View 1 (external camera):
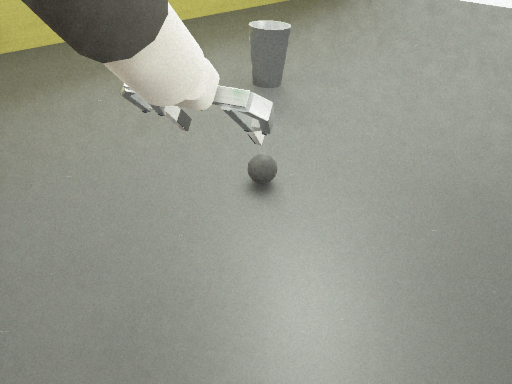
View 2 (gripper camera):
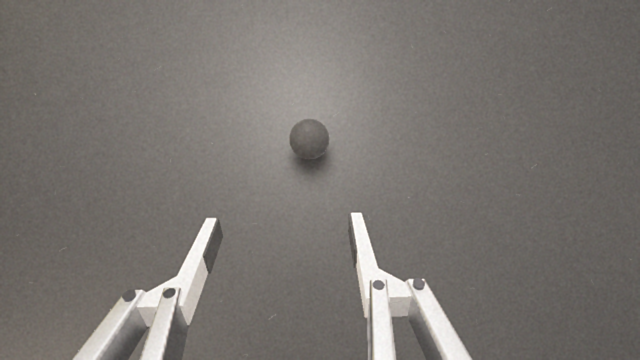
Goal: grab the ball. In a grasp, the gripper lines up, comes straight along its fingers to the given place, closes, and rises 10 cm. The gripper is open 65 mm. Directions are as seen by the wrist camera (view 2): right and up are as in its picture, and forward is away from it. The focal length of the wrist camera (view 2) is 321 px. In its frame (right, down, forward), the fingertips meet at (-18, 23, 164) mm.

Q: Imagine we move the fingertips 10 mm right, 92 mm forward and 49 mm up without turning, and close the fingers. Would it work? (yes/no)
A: yes
